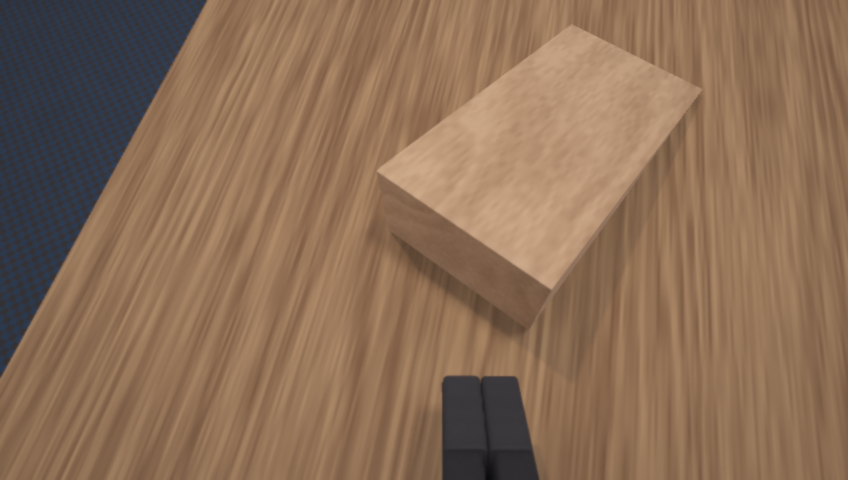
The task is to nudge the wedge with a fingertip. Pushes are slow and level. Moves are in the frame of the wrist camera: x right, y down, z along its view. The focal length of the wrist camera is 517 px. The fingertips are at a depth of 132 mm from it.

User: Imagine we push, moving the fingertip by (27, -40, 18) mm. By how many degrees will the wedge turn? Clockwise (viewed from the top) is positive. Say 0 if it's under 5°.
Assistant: -14

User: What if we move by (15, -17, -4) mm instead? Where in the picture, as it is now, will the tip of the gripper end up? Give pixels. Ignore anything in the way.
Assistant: (540, 343)

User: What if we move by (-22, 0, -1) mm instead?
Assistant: (393, 406)

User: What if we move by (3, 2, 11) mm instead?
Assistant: (484, 399)
